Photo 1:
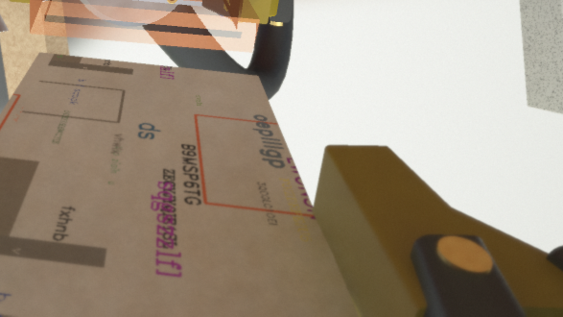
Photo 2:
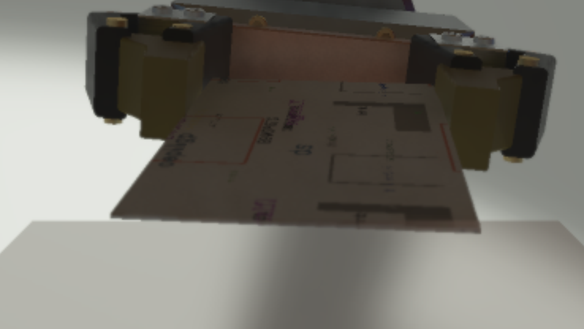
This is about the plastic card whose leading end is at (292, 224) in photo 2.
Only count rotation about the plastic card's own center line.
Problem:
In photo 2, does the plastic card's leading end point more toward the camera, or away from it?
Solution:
Toward
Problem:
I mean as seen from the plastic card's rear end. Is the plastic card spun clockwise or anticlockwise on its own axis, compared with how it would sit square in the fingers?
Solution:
Clockwise
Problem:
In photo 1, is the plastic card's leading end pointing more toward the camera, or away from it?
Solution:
Away
